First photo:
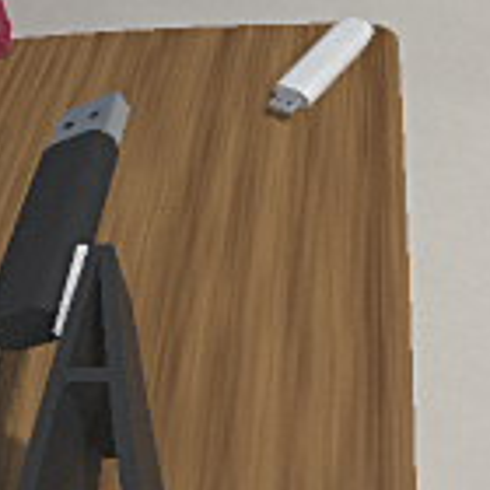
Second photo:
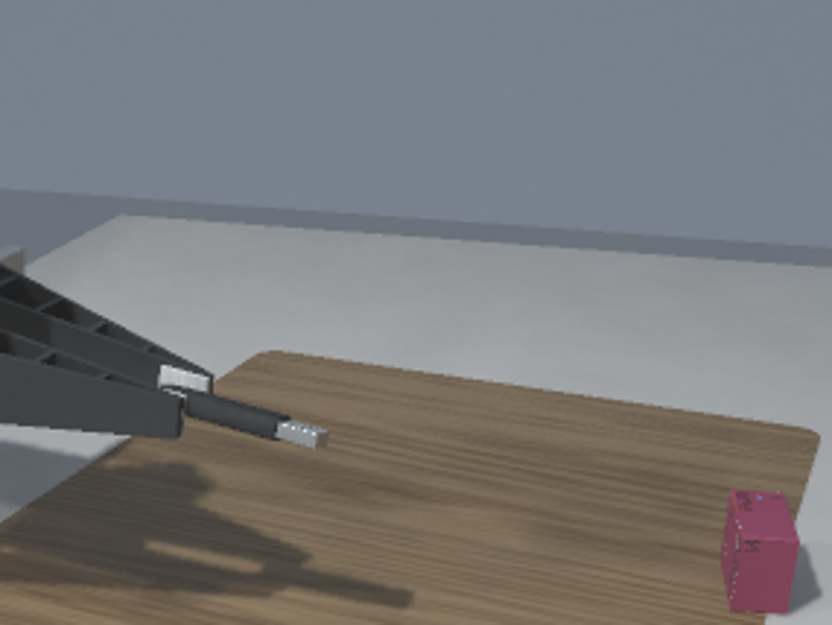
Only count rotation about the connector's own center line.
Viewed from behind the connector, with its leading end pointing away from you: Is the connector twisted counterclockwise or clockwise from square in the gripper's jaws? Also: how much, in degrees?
19° counterclockwise
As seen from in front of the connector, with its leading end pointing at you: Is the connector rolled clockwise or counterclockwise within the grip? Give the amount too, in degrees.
19° clockwise
